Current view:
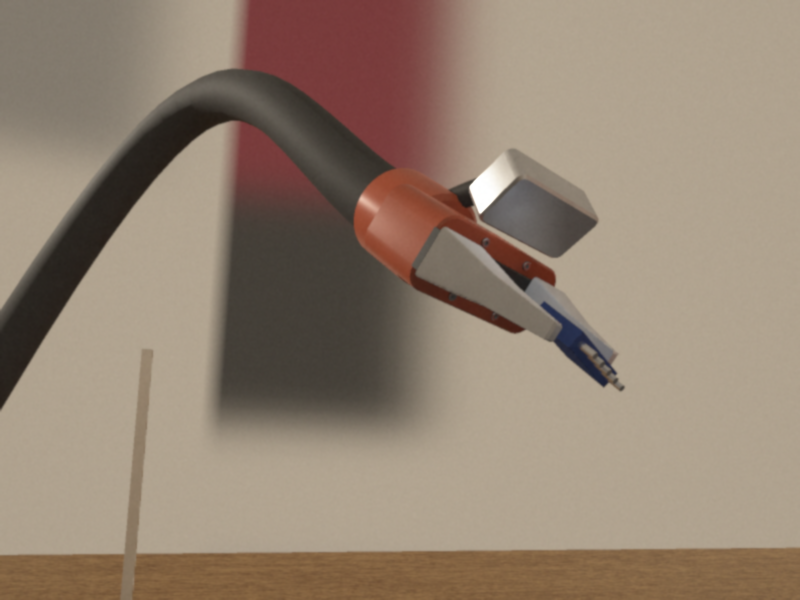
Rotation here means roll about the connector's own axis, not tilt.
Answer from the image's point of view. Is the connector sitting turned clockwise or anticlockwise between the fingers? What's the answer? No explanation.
Clockwise

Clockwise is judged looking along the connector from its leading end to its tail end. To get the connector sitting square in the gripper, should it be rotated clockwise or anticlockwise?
Anticlockwise

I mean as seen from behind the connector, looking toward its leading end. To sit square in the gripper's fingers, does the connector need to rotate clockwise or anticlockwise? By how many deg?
Clockwise, 14°

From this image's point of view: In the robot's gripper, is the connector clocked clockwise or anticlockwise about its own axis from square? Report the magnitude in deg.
Clockwise, 14°
